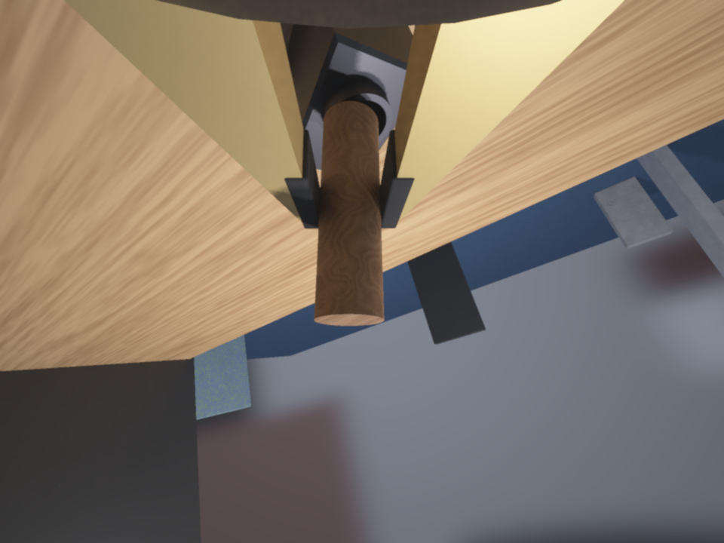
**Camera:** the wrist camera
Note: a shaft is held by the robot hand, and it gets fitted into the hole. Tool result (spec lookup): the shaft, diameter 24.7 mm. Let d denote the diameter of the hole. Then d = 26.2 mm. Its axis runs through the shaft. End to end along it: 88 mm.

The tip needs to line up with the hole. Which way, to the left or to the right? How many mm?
Right, 3.8 mm
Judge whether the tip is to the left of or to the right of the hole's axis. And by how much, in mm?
Left, 3.8 mm
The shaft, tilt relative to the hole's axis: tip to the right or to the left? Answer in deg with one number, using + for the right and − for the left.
13.6
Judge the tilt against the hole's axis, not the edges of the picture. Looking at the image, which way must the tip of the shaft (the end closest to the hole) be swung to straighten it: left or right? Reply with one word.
left
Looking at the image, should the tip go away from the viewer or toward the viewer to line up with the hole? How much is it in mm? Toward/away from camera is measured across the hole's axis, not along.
Away, 5.2 mm
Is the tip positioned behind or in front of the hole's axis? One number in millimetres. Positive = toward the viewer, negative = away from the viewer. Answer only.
5.2
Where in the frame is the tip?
(350, 124)
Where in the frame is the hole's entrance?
(359, 125)
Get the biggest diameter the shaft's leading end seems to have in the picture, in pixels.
55 px
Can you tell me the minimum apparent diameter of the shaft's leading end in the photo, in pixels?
43 px
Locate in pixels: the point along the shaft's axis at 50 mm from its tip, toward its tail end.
(350, 223)
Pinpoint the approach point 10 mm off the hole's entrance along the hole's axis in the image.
(364, 141)
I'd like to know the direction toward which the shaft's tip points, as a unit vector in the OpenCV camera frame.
[-0.01, -0.95, 0.32]
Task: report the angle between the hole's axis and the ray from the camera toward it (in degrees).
44.1°
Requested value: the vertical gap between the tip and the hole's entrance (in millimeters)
3.0 mm
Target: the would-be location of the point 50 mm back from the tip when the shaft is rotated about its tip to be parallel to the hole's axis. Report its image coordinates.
(379, 218)
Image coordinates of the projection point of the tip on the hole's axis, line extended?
(361, 130)
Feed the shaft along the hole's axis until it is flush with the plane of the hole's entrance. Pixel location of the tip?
(349, 119)
